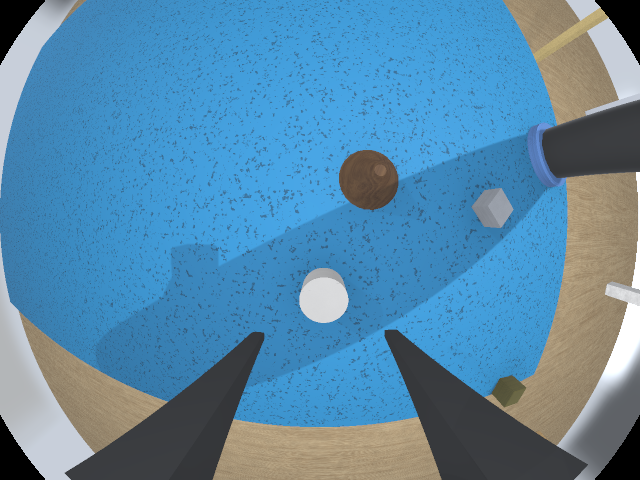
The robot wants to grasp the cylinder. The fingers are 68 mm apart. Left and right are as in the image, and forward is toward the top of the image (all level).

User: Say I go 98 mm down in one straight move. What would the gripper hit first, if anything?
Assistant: The table
